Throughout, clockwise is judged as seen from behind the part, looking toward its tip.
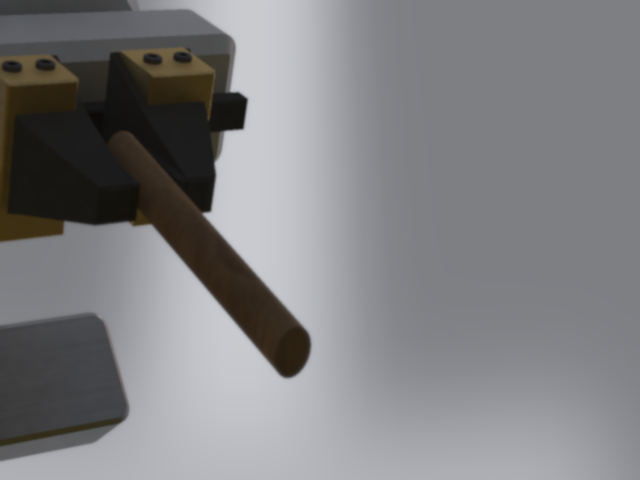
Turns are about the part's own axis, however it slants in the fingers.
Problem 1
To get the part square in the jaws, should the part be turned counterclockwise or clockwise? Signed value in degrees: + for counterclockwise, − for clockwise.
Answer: 16.6
